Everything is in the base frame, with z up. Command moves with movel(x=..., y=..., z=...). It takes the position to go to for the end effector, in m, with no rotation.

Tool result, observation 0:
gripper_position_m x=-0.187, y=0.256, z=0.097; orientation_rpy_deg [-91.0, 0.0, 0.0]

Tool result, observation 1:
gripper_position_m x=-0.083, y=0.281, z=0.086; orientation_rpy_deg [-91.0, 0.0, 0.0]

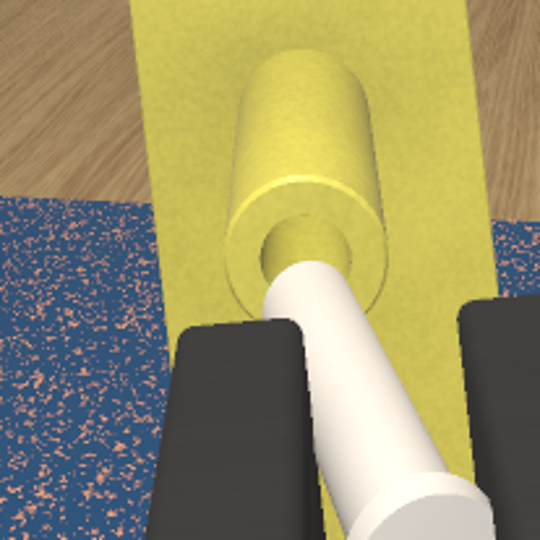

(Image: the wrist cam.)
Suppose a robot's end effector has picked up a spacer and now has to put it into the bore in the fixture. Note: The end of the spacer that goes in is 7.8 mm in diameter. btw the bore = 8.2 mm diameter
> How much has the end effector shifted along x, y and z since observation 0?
x=0.104, y=0.025, z=-0.011
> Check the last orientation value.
[-91.0, 0.0, 0.0]
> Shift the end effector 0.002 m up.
movel(x=-0.083, y=0.281, z=0.088)
